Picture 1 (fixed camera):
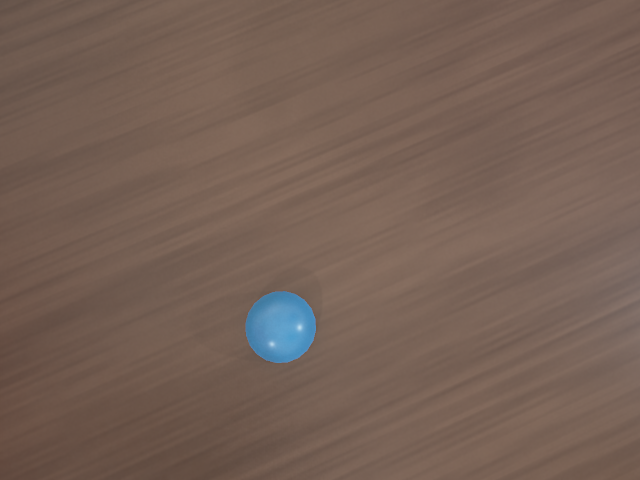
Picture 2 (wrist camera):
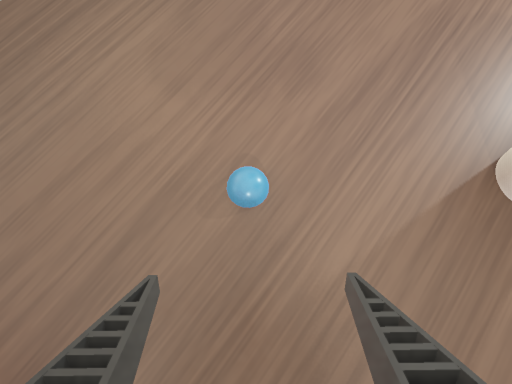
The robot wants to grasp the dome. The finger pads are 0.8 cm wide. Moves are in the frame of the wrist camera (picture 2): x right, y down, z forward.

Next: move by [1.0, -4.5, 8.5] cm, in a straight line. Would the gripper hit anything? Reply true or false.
false

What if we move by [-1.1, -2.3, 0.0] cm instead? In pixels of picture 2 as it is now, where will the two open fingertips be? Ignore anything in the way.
[130, 222] and [317, 220]

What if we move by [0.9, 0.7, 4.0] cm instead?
[200, 275] and [342, 273]

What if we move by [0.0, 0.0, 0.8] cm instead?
[164, 278] and [340, 275]

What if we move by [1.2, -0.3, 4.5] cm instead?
[208, 254] and [346, 253]
